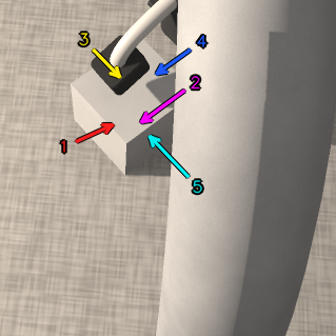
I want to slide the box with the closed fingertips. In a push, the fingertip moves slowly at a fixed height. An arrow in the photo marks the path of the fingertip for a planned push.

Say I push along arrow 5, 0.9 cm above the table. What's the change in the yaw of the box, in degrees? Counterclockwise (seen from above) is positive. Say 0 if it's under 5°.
0
